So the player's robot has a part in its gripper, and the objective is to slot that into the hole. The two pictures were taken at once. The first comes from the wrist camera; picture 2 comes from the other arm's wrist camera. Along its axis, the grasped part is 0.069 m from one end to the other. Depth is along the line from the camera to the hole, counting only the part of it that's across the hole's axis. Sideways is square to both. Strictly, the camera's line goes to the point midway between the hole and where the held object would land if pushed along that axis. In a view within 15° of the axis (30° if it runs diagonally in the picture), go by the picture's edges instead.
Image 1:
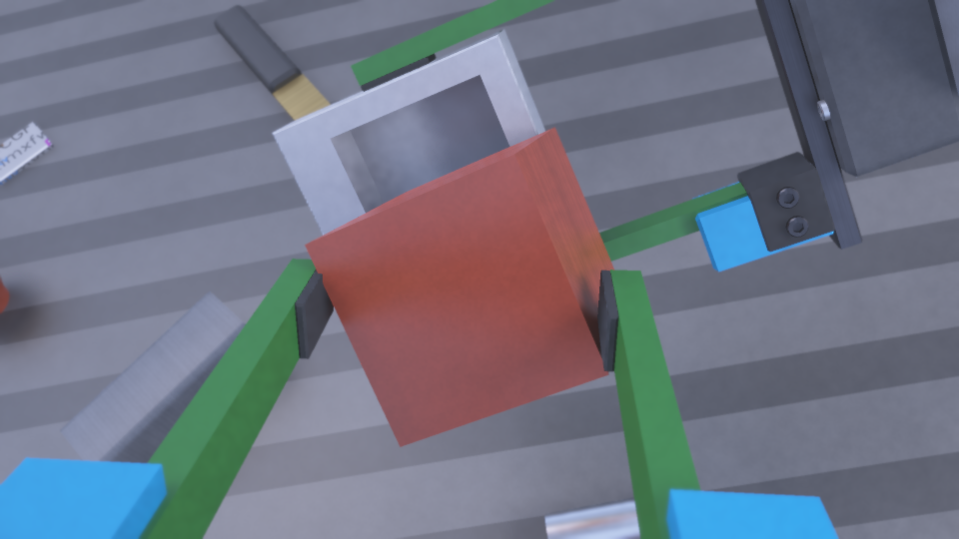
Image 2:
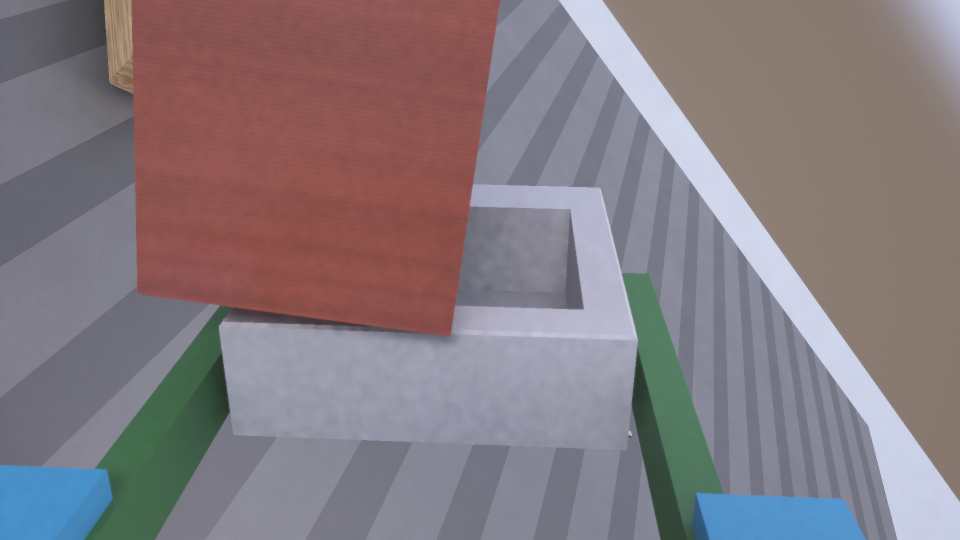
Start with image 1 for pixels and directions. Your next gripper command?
Swing the part's back end 6 degrees right and 4 degrees away from the camera, pivoting on its leading end. Shift the part 22.7 mm left and 3.8 mm toward the camera. Then push it straight in.
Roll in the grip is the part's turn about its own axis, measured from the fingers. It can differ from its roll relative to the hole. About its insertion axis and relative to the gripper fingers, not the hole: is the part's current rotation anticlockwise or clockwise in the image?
anticlockwise
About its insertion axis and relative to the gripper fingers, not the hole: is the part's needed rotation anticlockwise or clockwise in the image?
clockwise
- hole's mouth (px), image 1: [437, 183]
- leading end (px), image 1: [511, 235]
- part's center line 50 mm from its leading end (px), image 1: [474, 283]
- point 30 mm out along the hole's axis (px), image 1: [416, 215]
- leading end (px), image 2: [324, 255]
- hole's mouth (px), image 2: [452, 249]
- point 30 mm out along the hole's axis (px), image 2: [451, 71]
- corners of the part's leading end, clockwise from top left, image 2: [229, 194], [462, 227], [450, 336], [137, 294]
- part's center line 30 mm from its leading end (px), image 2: [339, 61]
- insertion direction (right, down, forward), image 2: [-0.01, 0.91, 0.42]
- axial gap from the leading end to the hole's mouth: 4.0 mm
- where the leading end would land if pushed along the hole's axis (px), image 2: [326, 278]
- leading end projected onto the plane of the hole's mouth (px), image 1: [512, 230]
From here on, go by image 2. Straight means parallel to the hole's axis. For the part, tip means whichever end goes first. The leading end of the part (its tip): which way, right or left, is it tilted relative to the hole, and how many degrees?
Left, 8°
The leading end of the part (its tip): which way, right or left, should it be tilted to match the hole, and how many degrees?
Right, 8°
